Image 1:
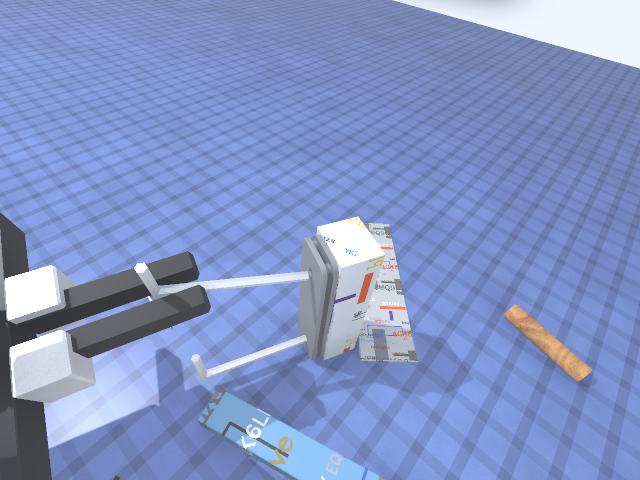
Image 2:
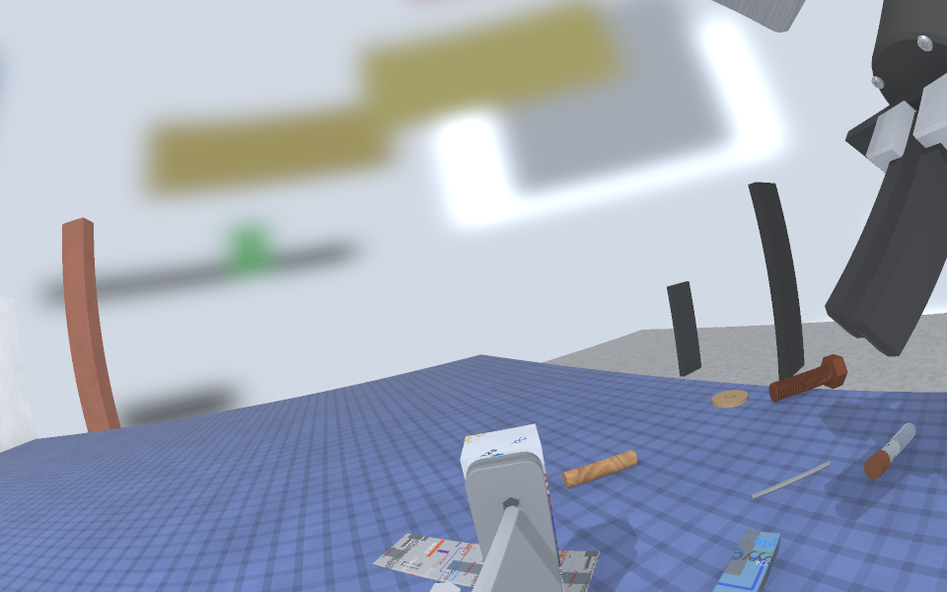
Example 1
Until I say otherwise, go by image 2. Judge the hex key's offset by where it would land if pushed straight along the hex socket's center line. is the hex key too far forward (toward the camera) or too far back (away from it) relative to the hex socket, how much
too far back, 1.4 mm
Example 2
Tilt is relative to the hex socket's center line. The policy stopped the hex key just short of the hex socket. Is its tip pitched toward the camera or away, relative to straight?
Its tip is pitched away from the camera.
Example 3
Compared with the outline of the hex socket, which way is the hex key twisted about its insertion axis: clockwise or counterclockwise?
It's twisted clockwise.
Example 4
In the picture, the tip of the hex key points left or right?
right
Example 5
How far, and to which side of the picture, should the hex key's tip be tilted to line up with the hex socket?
11° to the left
